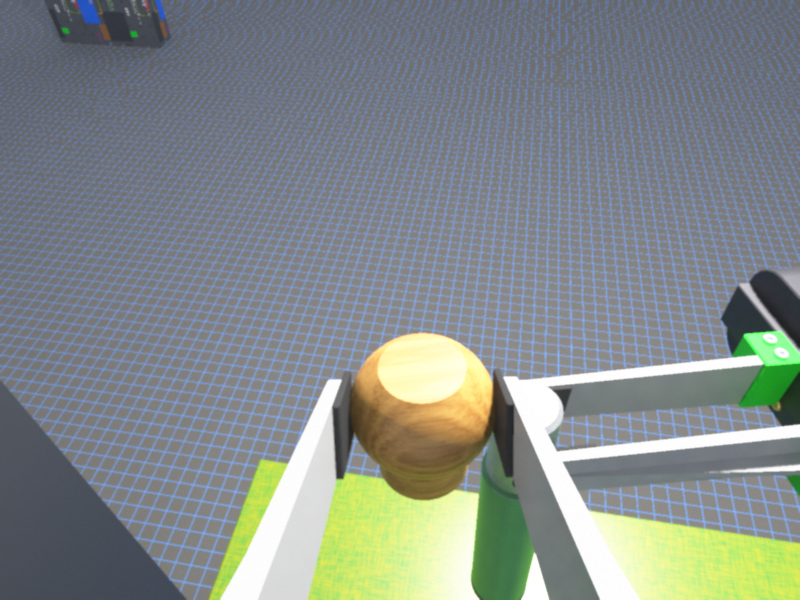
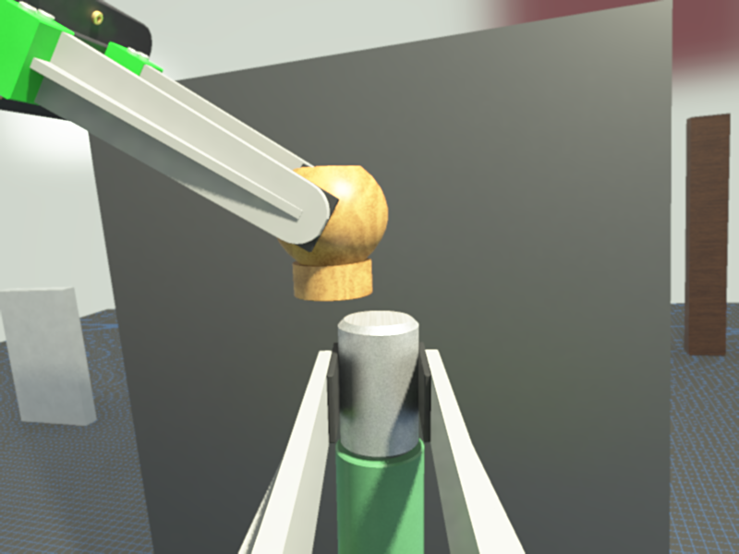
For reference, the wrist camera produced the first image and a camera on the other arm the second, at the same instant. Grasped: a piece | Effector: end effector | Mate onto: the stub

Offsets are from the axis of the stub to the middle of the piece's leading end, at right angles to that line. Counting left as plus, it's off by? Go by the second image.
15.1 mm
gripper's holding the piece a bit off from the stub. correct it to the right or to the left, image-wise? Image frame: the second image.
to the right
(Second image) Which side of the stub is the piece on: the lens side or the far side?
the far side
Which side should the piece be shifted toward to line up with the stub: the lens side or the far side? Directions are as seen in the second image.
the lens side
